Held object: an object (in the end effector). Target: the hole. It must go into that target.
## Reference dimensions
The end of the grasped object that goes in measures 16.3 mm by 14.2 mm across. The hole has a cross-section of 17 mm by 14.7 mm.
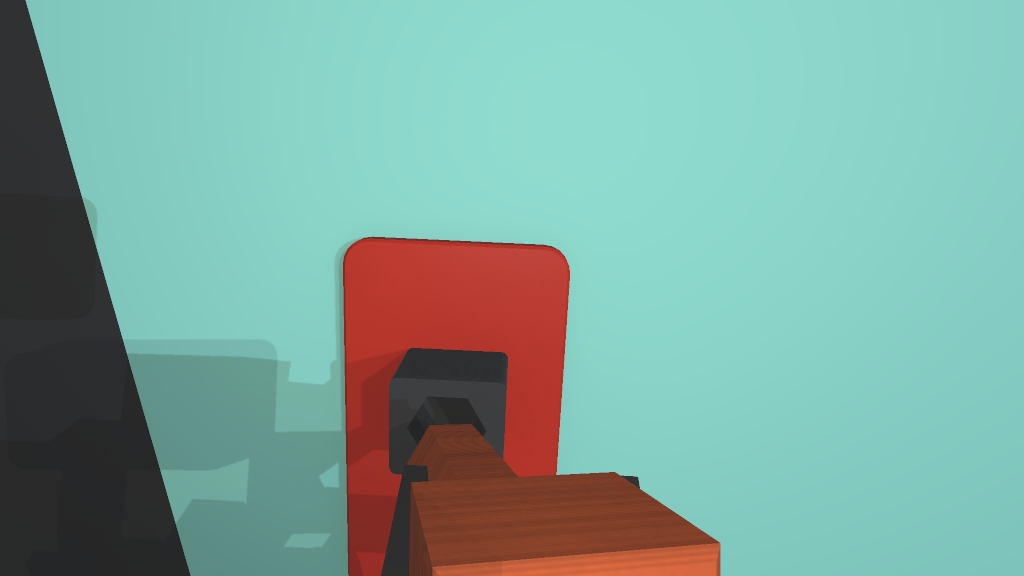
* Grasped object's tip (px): [449, 461]

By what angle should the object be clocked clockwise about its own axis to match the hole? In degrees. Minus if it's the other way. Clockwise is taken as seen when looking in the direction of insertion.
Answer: 0

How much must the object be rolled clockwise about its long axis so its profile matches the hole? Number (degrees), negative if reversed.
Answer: 0
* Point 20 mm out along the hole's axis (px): [433, 479]
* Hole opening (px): [446, 429]
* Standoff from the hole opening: 12.9 mm
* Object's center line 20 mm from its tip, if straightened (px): [435, 525]

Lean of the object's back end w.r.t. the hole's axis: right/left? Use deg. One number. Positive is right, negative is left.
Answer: 11
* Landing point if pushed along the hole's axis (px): [456, 430]

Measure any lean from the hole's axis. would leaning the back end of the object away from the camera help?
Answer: yes

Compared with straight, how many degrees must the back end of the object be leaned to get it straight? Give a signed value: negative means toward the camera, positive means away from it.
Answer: +18°
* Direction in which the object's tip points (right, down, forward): [-0.23, 0.03, 0.97]
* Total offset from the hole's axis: 2.2 mm
